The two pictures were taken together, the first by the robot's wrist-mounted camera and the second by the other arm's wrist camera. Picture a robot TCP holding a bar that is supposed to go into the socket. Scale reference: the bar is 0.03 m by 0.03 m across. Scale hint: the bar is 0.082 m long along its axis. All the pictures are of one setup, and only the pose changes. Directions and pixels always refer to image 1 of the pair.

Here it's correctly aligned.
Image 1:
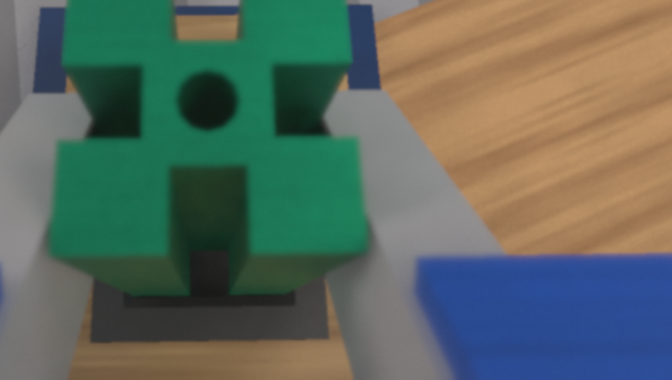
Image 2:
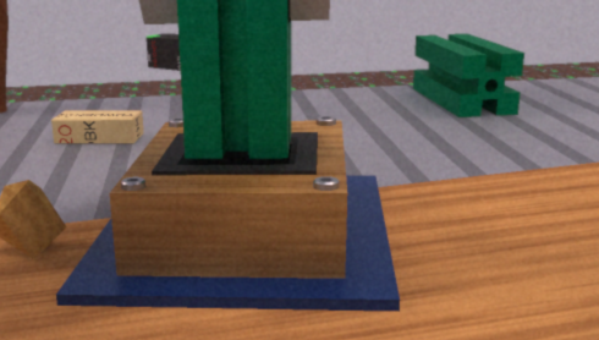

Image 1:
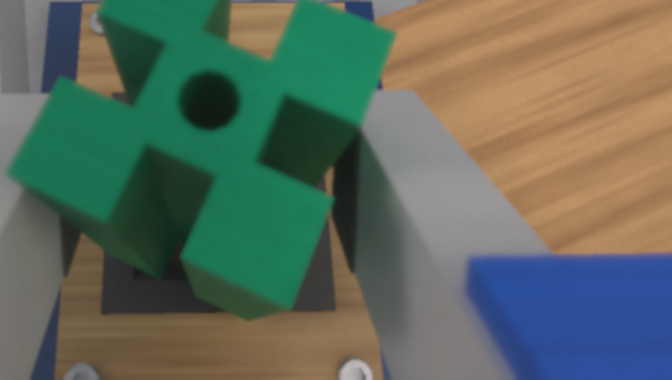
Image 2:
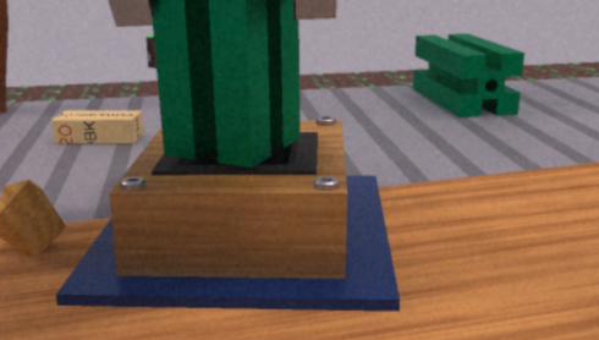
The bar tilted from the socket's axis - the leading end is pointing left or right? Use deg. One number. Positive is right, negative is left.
1
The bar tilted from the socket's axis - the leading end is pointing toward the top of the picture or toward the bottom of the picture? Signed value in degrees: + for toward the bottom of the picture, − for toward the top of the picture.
-3
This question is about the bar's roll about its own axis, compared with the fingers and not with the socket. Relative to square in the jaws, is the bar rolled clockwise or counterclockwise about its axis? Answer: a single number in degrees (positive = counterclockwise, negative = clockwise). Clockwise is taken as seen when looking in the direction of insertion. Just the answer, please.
-25
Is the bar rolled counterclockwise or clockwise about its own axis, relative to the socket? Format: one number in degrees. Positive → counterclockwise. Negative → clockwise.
-25
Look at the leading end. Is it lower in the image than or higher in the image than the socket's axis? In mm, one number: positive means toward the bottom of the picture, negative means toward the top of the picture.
5.4
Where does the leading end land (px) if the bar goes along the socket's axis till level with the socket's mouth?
(209, 220)

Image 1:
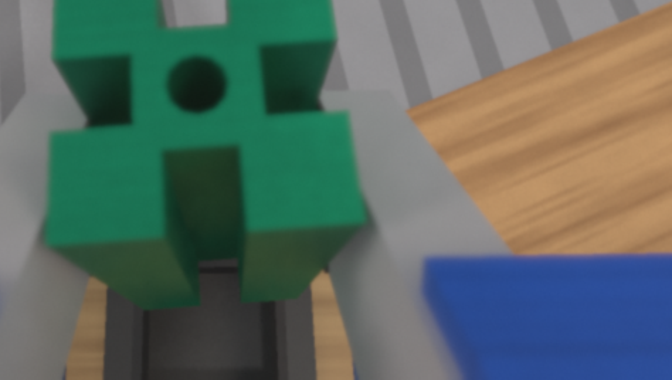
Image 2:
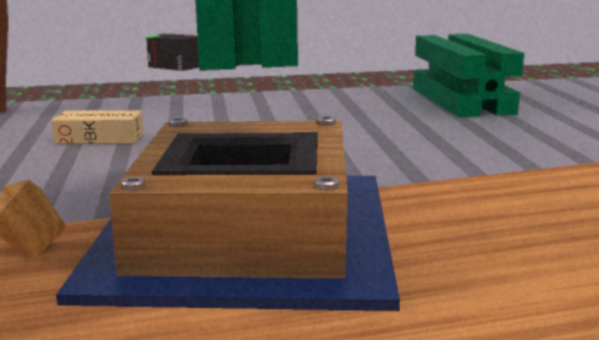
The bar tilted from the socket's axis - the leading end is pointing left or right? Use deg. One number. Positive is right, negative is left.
1
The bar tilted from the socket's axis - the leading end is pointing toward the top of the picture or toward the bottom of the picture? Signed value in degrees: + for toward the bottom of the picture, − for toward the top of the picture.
2
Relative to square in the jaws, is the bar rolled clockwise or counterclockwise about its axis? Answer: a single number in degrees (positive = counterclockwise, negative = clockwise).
3
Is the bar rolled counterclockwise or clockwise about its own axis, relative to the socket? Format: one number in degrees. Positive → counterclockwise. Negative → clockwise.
3
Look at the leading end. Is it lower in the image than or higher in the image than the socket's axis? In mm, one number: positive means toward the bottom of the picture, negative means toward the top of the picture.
-20.8
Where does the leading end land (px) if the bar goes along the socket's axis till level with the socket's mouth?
(215, 241)

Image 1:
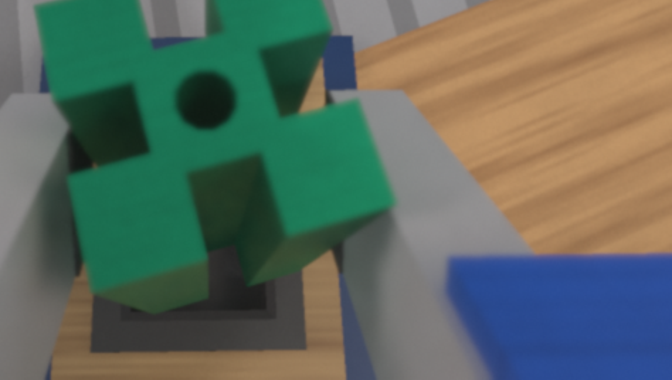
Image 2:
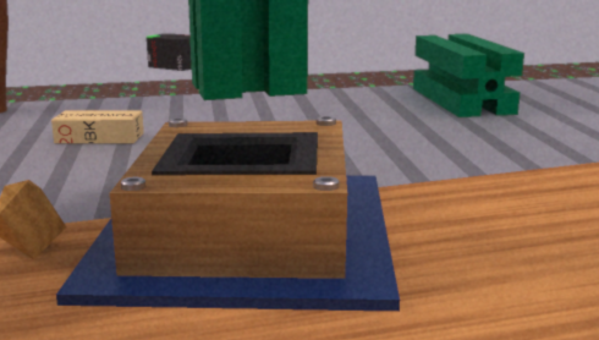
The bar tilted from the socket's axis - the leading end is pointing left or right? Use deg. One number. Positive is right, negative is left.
0
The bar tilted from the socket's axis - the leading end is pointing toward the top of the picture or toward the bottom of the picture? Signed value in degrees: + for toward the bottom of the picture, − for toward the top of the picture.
0
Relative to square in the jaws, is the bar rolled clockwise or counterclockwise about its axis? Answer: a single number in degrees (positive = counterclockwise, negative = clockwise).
15
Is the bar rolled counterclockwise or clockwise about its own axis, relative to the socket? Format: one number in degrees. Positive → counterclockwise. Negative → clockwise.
15
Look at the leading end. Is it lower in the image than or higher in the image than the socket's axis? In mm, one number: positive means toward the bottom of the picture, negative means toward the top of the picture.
-2.2
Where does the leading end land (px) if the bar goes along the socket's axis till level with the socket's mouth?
(207, 229)
